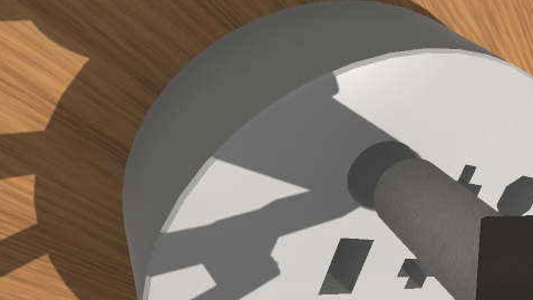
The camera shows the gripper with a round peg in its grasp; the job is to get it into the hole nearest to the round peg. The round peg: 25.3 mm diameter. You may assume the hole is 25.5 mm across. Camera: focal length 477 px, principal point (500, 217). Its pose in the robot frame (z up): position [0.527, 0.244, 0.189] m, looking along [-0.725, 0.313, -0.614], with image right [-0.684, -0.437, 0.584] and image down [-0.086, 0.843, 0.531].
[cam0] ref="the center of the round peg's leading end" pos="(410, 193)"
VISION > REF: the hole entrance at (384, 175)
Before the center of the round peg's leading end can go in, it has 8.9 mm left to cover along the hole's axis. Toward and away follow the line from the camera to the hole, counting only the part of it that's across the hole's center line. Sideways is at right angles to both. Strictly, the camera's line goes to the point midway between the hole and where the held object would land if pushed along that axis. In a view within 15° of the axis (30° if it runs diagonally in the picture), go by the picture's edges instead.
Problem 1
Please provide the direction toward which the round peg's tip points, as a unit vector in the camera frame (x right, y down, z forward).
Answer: [-0.57, -0.43, 0.70]

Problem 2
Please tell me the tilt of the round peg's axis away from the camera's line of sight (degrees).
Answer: 35.6 deg

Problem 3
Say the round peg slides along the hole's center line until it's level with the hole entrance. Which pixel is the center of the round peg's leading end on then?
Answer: (397, 181)

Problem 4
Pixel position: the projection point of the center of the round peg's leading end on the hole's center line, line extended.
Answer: (396, 188)

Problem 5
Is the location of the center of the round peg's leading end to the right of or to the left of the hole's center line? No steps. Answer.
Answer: Right

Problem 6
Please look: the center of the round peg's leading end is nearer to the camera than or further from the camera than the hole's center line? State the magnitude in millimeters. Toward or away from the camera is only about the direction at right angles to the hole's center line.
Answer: Further, 6 mm

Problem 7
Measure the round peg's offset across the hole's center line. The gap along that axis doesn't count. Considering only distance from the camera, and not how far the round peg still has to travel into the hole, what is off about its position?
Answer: It is too far from the camera

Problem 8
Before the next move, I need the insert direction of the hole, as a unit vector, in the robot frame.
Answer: [0.00, 0.00, -1.00]

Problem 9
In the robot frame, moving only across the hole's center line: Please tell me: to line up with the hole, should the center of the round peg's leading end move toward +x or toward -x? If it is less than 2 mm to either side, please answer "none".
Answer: +x

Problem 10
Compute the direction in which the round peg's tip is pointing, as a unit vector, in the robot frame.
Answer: [-0.08, 0.11, -0.99]

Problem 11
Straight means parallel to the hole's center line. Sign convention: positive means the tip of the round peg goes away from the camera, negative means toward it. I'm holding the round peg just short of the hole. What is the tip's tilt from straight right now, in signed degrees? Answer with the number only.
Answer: 7.0

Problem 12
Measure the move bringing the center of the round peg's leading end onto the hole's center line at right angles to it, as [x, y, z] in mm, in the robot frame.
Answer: [6.0, -1.1, 0.0]

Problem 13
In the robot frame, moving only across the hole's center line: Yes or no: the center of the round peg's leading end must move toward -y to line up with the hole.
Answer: Yes
